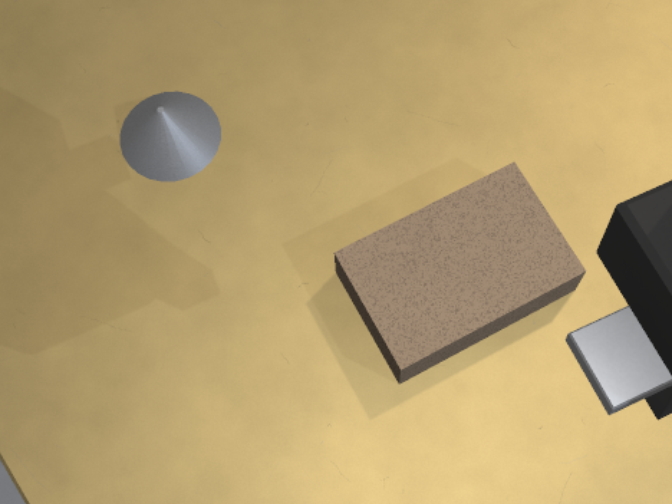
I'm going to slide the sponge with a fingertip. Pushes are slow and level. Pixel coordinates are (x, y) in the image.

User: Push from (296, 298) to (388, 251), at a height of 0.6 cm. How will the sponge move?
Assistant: It slides, and turns clockwise by about 20° (seen from above).
